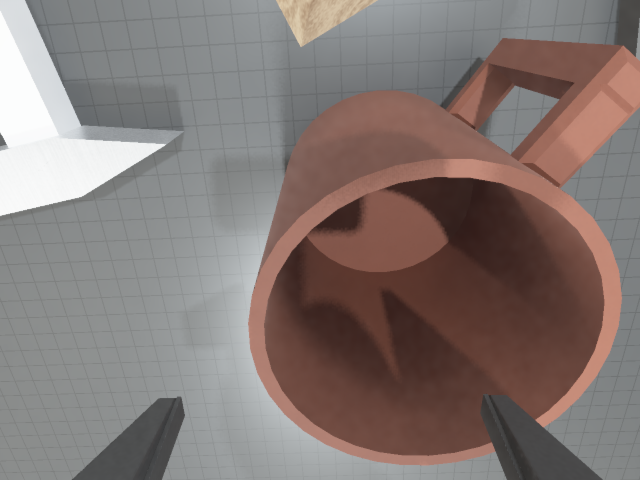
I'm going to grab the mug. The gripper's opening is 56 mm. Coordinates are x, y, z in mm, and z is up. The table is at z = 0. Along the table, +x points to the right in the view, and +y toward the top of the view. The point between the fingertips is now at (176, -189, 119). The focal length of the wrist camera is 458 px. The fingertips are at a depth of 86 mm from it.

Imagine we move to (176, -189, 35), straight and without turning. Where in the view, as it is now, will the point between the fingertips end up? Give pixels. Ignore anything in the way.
(328, 227)

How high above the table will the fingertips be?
35 mm

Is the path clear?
No

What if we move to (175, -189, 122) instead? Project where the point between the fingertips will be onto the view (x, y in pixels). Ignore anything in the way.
(325, 419)

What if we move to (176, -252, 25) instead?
(327, 352)
